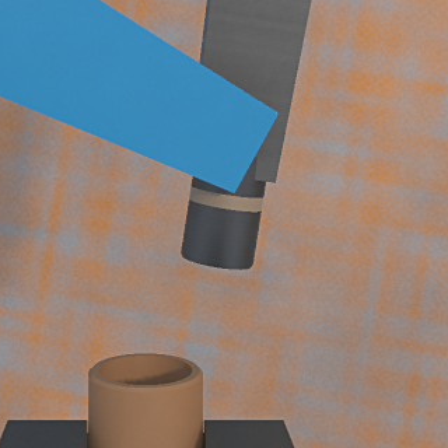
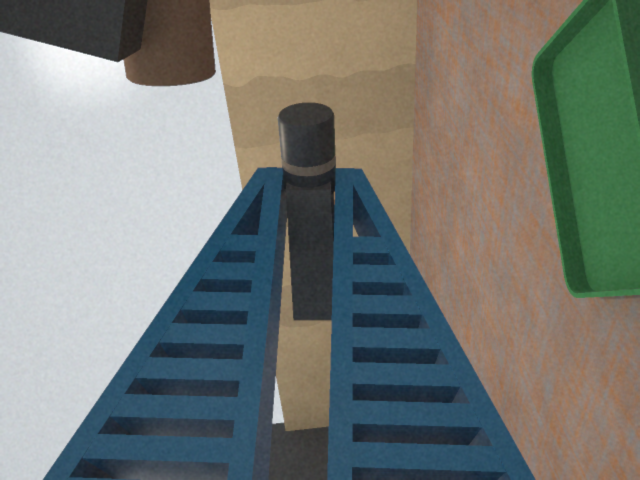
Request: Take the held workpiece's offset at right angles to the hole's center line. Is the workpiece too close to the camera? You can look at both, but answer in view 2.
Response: No.

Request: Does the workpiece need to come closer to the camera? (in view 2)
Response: Yes.

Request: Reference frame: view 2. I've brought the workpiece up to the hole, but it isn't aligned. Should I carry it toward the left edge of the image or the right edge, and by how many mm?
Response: The left edge, 22 mm

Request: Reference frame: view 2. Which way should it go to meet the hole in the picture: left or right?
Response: Left

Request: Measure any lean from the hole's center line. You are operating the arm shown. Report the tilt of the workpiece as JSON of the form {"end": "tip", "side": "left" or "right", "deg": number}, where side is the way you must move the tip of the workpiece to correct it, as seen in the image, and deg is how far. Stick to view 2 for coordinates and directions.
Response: {"end": "tip", "side": "right", "deg": 3.2}

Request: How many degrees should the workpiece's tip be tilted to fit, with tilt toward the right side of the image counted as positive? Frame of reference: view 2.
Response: 3.2°

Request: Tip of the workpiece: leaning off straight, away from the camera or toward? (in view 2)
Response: Toward
